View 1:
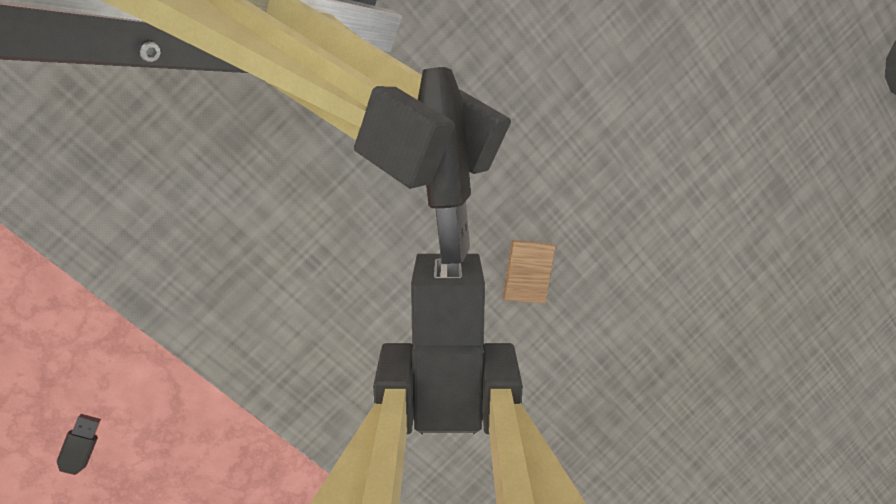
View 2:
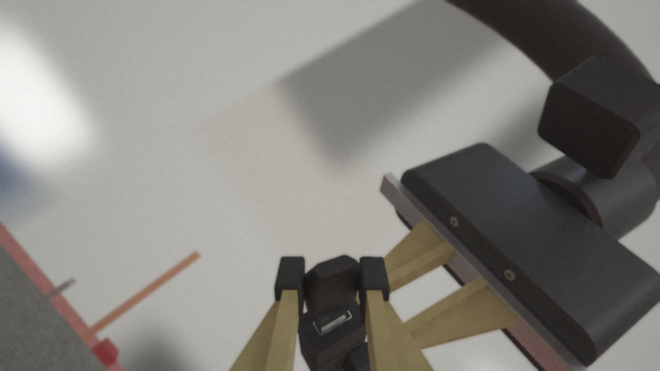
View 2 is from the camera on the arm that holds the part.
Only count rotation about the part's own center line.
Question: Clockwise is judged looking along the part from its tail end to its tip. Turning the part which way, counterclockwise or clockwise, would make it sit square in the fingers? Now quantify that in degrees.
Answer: clockwise, 21°

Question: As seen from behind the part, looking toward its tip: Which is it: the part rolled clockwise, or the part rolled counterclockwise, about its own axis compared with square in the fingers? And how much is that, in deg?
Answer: counterclockwise, 21°

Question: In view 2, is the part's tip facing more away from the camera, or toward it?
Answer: away
